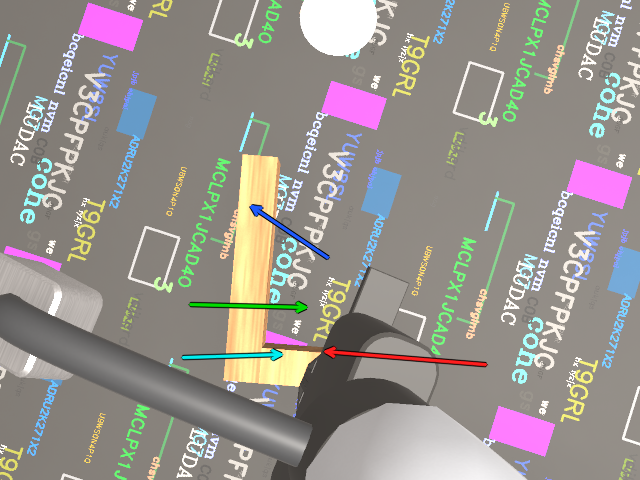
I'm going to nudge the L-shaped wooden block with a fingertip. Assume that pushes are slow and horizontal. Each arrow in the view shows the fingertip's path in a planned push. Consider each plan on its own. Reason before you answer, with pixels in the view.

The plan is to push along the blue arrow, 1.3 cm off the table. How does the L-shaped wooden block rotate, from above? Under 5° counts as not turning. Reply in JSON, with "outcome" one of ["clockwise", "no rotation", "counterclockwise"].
Center of mass: [288, 309]
Path: [327, 257] to [252, 206]
Looking along the push, its line passes 4.2 cm right of the center of mass.
Pushing on the right turns it counterclockwise.
Answer: {"outcome": "counterclockwise"}

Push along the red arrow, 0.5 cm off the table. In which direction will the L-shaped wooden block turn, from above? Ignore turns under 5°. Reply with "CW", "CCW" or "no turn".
Center of mass: [288, 309]
Path: [485, 364] to [326, 351]
Looking along the push, its line passes 2.6 cm left of the center of mass.
Pushing on the left turns it clockwise.
Answer: CW
